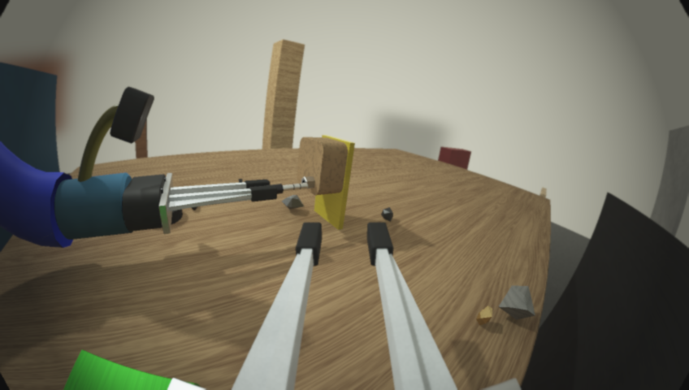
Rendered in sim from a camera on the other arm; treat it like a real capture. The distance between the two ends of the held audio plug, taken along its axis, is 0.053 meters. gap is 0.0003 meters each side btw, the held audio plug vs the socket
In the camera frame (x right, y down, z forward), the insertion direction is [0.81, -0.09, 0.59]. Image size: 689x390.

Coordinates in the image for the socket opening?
x=303, y=182
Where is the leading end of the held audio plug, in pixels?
x=307, y=185
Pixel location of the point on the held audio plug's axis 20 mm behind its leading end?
x=290, y=187
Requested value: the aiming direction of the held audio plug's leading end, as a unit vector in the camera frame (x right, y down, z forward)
[0.82, -0.13, 0.56]
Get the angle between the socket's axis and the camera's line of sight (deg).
64
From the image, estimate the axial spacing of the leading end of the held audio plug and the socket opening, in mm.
0.3
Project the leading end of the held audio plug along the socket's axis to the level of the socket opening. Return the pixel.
x=307, y=185
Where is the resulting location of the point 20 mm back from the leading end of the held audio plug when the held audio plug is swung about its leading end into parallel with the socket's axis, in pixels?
x=290, y=186
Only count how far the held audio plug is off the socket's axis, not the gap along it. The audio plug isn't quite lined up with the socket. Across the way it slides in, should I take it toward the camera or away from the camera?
away
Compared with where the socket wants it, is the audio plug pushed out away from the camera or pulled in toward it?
Pulled in
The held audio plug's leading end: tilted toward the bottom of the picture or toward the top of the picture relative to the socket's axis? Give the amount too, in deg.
2° up
